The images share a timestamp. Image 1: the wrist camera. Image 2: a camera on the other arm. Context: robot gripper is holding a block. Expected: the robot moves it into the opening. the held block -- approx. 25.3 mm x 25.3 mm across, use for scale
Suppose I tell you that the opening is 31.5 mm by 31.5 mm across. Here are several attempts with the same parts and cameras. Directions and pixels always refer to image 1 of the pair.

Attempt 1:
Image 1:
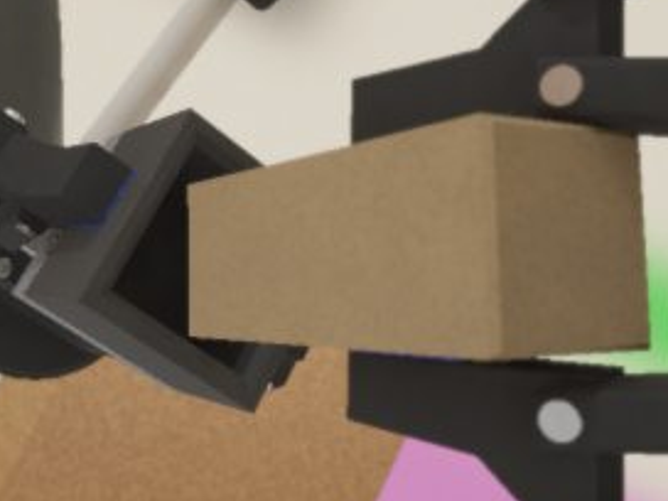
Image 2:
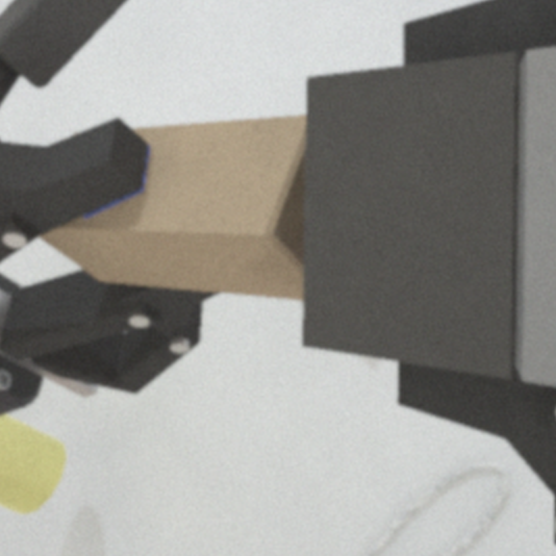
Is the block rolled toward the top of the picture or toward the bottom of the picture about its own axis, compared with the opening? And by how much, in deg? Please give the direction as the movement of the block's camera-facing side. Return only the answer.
Down, 31.5 deg
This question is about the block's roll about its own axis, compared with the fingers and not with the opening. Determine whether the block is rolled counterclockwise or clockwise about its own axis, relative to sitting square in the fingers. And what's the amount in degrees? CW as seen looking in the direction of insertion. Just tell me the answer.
Clockwise, 0.1 deg
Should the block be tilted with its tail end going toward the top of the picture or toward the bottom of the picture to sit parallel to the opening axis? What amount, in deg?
Down, 1.9 deg
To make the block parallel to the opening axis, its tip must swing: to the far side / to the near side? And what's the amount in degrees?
Far side, 1.4 deg
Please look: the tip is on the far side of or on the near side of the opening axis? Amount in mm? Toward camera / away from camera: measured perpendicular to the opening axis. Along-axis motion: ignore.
Near side, 0.1 mm
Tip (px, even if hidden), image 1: [250, 261]
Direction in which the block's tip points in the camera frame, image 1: [-0.47, 0.09, 0.88]

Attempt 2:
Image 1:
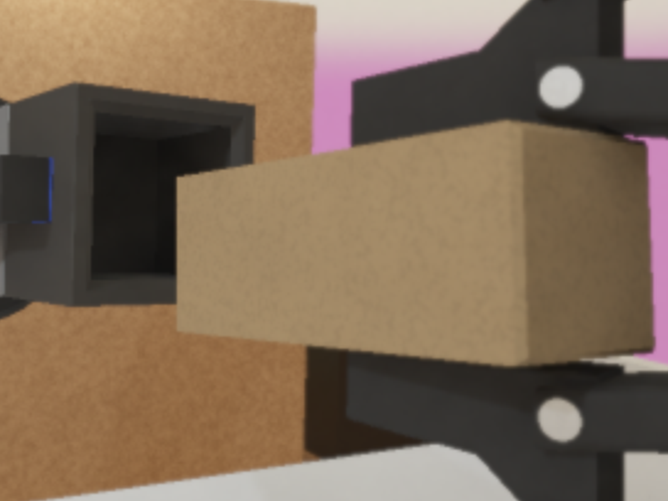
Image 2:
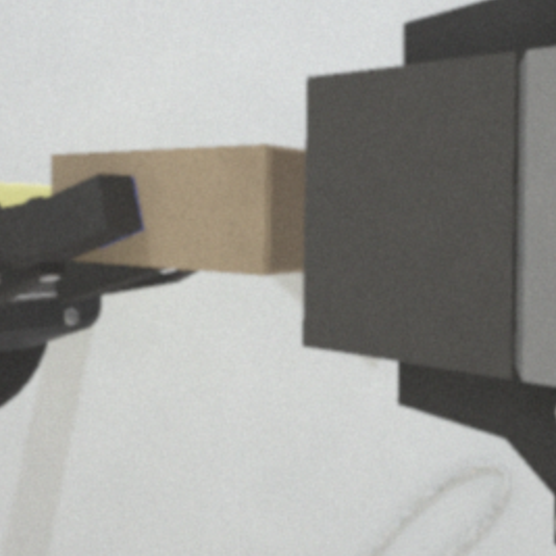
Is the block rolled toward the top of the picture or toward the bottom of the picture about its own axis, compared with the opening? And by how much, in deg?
0.0 deg
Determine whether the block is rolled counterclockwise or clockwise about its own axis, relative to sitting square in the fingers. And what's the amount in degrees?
0.0 deg
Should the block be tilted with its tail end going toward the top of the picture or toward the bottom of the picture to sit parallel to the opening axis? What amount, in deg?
Down, 2.1 deg
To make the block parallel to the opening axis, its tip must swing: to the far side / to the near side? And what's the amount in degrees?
Far side, 0.1 deg
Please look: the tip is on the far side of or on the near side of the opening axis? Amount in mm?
Near side, 0.6 mm
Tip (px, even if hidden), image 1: [235, 254]
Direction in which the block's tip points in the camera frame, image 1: [-0.55, 0.06, 0.83]
